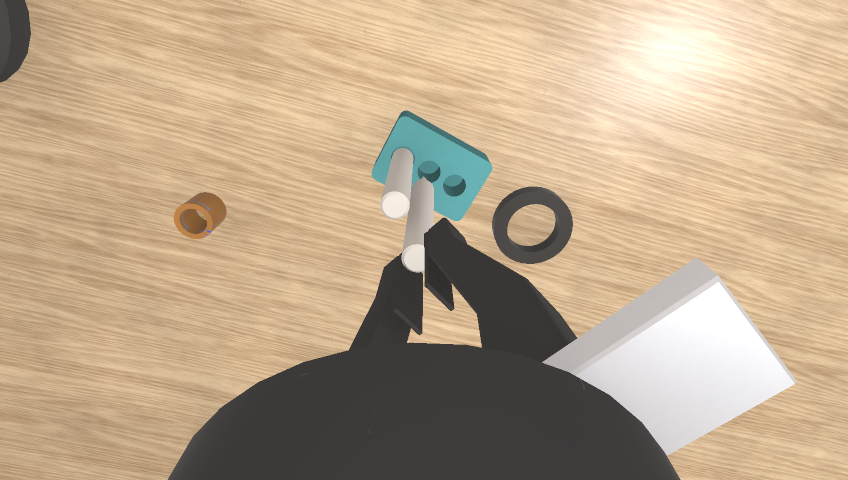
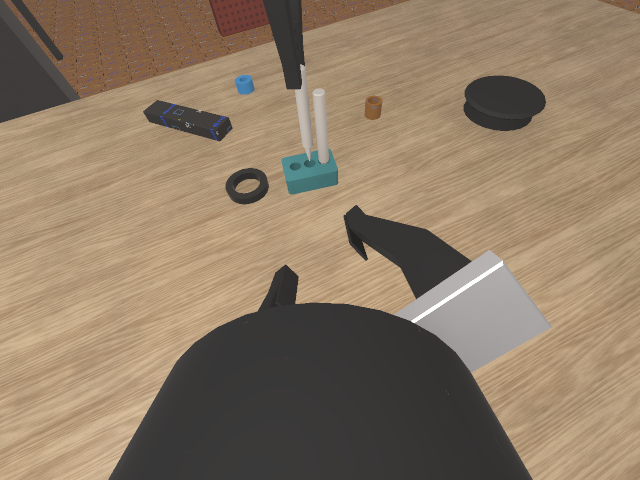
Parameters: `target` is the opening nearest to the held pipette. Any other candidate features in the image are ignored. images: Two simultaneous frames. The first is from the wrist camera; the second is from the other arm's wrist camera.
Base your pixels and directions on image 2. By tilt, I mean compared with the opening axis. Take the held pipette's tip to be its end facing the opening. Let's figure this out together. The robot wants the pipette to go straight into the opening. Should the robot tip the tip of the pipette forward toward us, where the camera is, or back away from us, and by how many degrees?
Back away from us, 1.9 degrees.
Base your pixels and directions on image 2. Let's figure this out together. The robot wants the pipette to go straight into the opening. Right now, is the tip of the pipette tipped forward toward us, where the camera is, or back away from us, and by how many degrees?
Forward toward us, 1.9 degrees.
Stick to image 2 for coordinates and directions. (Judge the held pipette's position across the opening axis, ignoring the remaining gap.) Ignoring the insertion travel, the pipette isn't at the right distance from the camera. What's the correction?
Bring it closer to the camera.
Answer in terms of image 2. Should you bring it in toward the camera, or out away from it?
In toward the camera
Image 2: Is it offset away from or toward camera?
Away
